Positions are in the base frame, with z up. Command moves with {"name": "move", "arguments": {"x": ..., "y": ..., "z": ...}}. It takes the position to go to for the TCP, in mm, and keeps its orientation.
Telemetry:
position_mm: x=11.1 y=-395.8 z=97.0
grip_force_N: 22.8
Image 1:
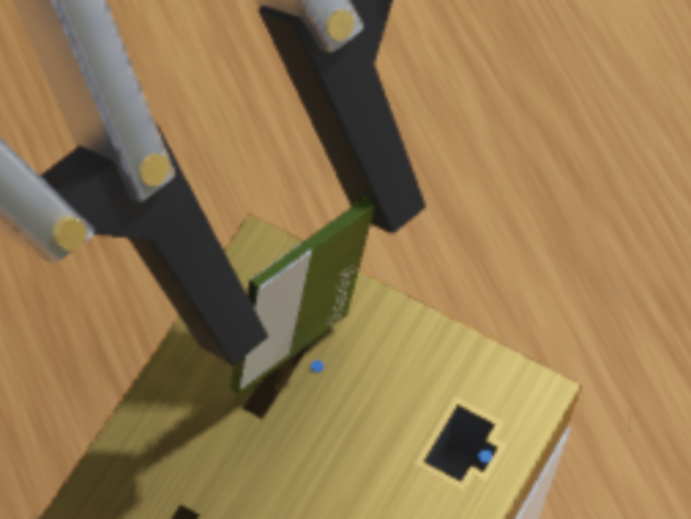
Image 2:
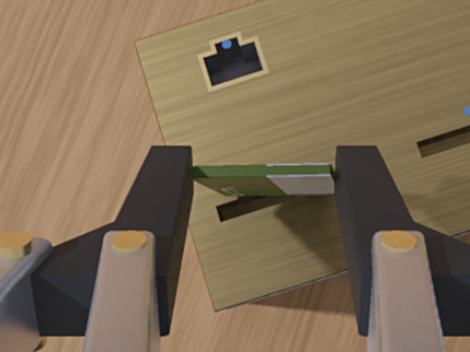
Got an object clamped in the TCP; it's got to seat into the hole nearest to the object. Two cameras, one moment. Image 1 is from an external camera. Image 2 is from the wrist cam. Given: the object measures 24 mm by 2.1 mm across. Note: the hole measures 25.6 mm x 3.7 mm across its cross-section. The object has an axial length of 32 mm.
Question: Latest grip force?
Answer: 22.8 N
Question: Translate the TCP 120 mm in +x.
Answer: {"name": "move", "arguments": {"x": 131.1, "y": -395.8, "z": 97.0}}
